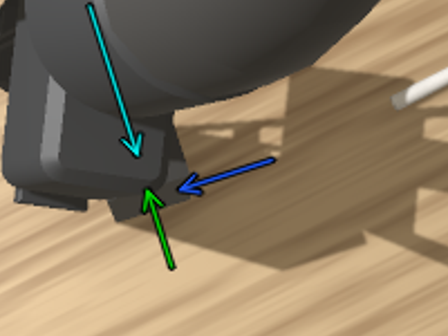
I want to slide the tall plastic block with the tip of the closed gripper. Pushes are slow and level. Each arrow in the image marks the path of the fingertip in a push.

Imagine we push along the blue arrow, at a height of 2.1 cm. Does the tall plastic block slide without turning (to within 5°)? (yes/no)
no
